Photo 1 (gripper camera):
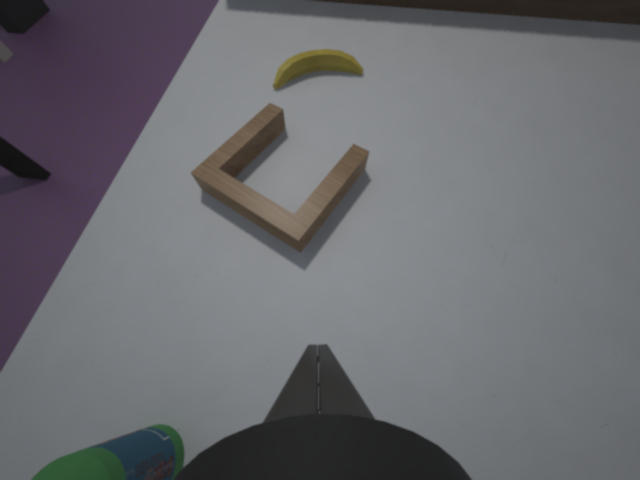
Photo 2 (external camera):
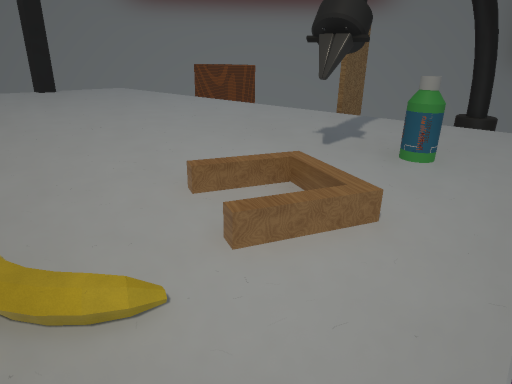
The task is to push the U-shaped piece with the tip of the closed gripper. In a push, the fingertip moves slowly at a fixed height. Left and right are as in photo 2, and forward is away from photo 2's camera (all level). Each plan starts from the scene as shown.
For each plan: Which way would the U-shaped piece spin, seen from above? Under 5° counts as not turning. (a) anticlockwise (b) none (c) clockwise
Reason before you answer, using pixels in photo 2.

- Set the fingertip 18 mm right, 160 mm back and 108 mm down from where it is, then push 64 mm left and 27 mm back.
Center of mass: (288, 186)
Path: (354, 184) to (302, 191)
Looking along the push, its line passes 1 mm left of the center of mass.
That leaves almost no lever to turn it.
Answer: b

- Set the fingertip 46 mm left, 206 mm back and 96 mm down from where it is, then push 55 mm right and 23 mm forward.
Center of mass: (288, 186)
Path: (305, 187) to (353, 181)
Looking along the push, its line passes 18 mm right of the center of mass.
Pushing on the right turns it counterclockwise.
Answer: a

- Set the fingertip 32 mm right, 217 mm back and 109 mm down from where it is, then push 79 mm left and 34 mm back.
Center of mass: (288, 186)
Path: (383, 204) to (309, 217)
Looking along the push, its line passes 59 mm left of the center of mass.
Pushing on the left turns it clockwise.
Answer: c

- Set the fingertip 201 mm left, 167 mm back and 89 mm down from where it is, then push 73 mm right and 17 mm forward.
Center of mass: (288, 186)
Path: (161, 166) to (228, 163)
Looking along the push, its line passes 57 mm left of the center of mass.
Pushing on the left turns it clockwise.
Answer: c

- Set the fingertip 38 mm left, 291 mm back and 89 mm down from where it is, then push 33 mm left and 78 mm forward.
Center of mass: (288, 186)
Path: (329, 215) to (280, 182)
Looking along the push, its line passes 17 mm left of the center of mass.
Pushing on the left turns it clockwise.
Answer: c

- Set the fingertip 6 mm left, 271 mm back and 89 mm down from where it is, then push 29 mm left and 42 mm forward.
Center of mass: (288, 186)
Path: (363, 206) to (320, 188)
Looking along the push, its line passes 2 mm right of the center of mass.
That leaves almost no lever to turn it.
Answer: b

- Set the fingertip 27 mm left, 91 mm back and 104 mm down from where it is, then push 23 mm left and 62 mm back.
Center of mass: (288, 186)
Path: (307, 163) to (294, 178)
Looking along the push, its line passes 4 mm right of the center of mass.
The fingertip meets that side 46° from head-on, so it slides along it, and the force ends up right of the center of mass.
That turns it counterclockwise.
Answer: a

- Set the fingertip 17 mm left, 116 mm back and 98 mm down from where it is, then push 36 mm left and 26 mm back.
Center of mass: (288, 186)
Path: (318, 164) to (291, 170)
Looking along the push, its line passes 37 mm right of the center of mass.
Pushing on the right turns it counterclockwise.
Answer: a
